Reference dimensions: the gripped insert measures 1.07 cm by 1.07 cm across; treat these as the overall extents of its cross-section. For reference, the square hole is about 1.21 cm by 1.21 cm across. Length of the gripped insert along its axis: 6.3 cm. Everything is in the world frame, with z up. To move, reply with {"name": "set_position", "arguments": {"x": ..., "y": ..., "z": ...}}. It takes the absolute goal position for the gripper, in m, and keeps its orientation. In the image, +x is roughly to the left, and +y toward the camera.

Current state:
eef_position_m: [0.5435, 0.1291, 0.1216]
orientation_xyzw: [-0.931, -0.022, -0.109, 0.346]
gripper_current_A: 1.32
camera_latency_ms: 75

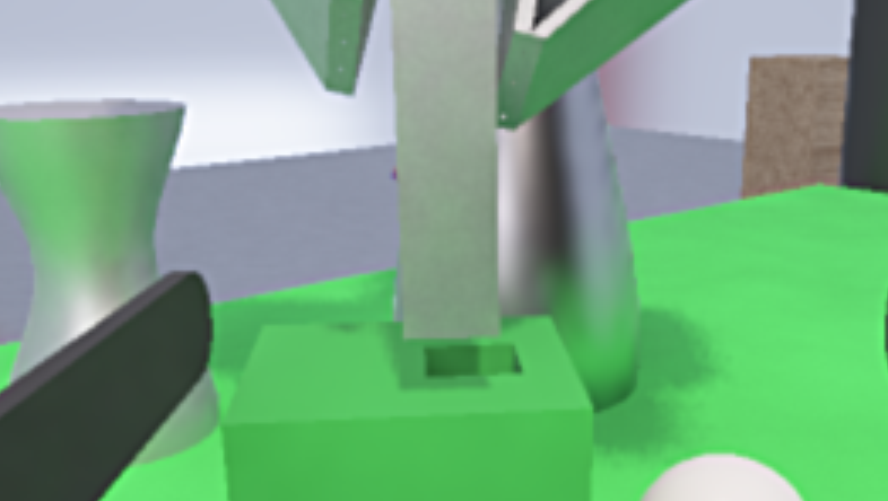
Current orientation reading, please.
[-0.931, -0.022, -0.109, 0.346]
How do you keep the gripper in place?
{"name": "set_position", "arguments": {"x": 0.5435, "y": 0.1291, "z": 0.1216}}
